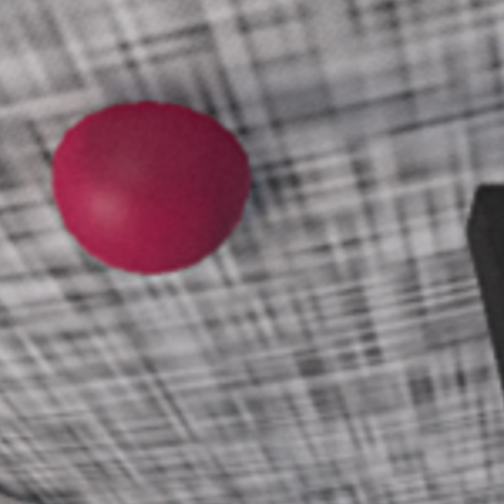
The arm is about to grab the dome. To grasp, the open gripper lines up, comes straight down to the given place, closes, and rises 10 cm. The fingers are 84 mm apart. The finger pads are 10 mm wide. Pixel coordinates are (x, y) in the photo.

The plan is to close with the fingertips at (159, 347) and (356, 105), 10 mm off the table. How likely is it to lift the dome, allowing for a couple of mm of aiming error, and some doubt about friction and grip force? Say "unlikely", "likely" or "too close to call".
unlikely
